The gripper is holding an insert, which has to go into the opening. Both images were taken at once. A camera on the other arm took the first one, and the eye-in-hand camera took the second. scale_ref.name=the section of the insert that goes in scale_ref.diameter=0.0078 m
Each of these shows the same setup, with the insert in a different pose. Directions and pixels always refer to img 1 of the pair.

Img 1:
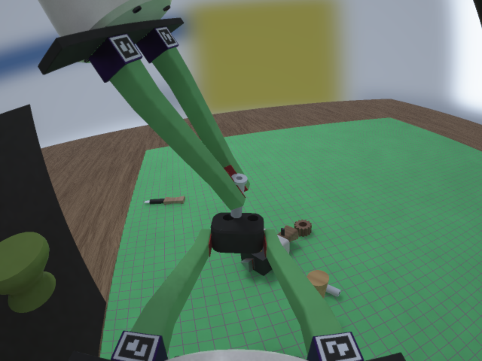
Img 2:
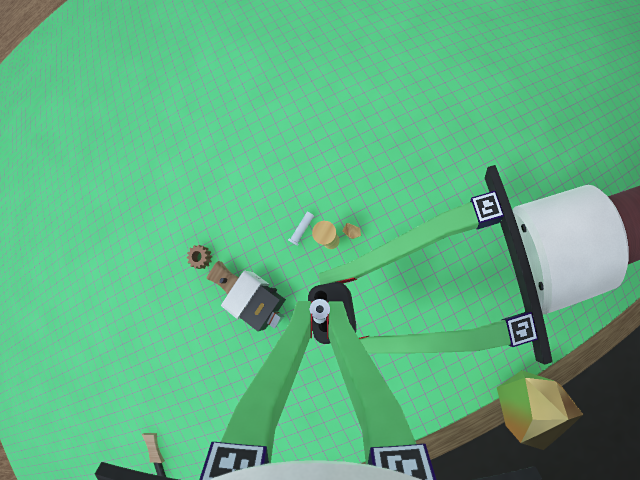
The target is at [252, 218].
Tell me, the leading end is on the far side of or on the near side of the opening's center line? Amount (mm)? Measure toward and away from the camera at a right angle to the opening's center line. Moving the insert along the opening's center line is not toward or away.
3 mm to the far side
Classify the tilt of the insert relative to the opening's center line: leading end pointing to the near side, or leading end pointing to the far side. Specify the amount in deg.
10 degrees to the far side
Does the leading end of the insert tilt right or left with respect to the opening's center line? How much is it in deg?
4 degrees left
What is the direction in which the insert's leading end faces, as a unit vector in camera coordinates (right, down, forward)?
[-0.08, 0.82, 0.57]

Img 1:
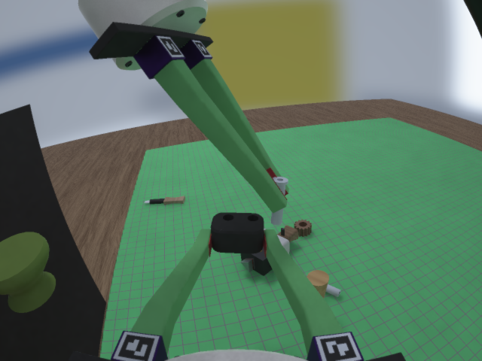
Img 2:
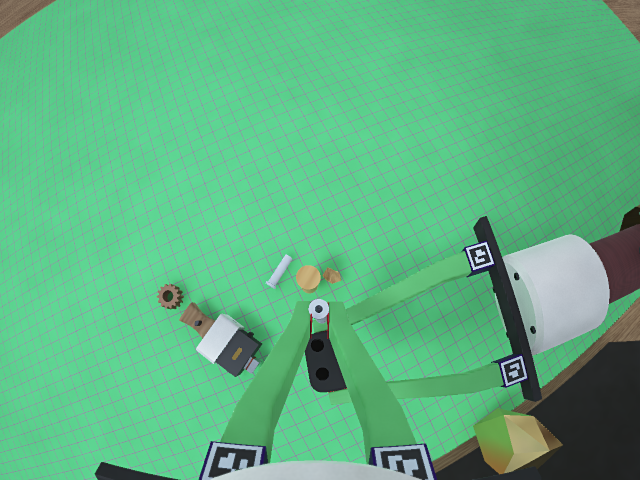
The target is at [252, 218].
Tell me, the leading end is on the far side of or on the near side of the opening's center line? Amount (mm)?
4 mm to the near side
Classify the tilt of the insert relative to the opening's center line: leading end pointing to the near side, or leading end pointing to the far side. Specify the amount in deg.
3 degrees to the near side
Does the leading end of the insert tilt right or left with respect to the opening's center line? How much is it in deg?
1 degree left
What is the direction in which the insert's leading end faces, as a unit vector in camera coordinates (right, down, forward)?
[-0.02, 0.93, 0.37]

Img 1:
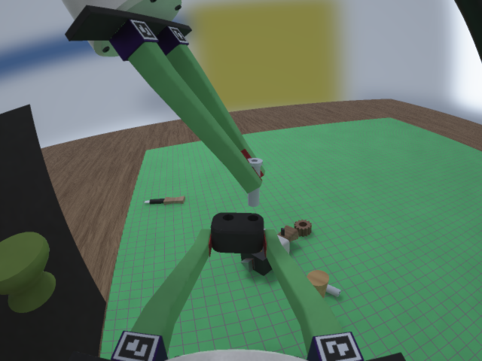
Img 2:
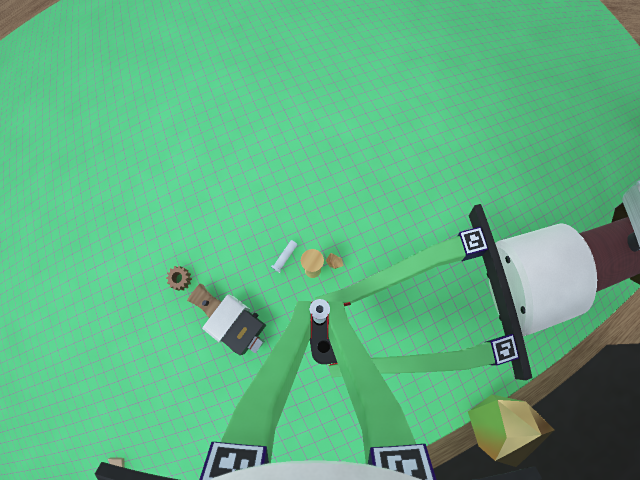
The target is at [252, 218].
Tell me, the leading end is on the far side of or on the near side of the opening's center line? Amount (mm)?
0 mm
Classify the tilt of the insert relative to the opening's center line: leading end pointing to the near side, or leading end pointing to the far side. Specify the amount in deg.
0 degrees
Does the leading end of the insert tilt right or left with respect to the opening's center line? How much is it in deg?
0 degrees
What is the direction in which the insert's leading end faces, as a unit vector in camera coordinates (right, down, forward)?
[0.00, 0.91, 0.42]
